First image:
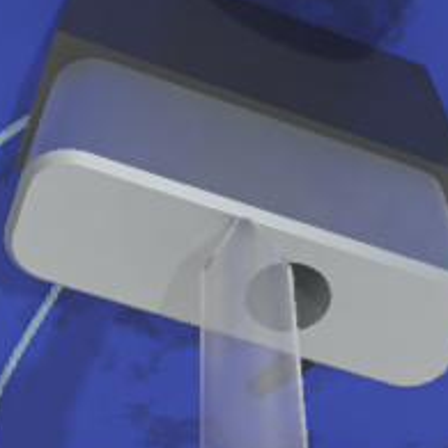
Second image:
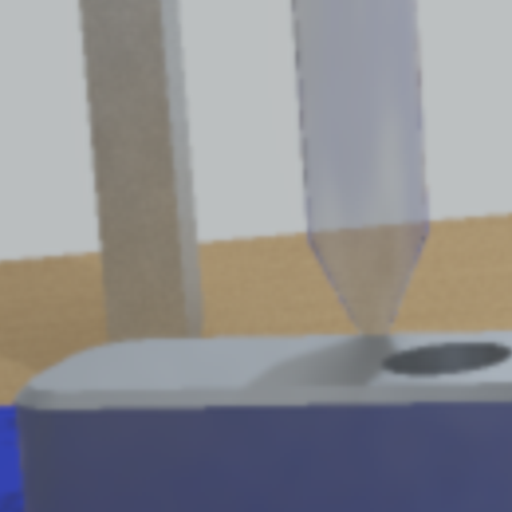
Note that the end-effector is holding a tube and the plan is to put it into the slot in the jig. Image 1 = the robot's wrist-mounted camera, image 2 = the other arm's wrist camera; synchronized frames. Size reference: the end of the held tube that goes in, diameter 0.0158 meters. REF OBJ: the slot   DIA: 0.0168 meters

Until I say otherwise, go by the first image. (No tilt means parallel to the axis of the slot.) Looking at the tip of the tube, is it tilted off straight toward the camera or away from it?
Toward

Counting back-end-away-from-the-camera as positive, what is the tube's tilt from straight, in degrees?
10 degrees

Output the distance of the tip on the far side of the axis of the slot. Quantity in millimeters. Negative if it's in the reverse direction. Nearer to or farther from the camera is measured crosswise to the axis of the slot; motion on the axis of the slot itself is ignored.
-18

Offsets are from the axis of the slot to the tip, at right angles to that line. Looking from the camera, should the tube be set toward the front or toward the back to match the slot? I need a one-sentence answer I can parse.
It should be set toward the back.
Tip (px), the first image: (244, 224)
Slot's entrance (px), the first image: (287, 297)
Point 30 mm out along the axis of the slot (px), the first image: (298, 402)
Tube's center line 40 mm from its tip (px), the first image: (251, 395)
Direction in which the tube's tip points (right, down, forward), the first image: [-0.01, -0.68, 0.73]
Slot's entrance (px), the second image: (447, 358)
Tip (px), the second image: (374, 332)
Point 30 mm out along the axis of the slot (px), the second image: (431, 128)
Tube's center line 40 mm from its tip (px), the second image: (357, 48)
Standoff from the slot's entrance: 0 mm
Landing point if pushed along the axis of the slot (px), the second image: (374, 335)
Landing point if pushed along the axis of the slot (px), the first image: (244, 222)
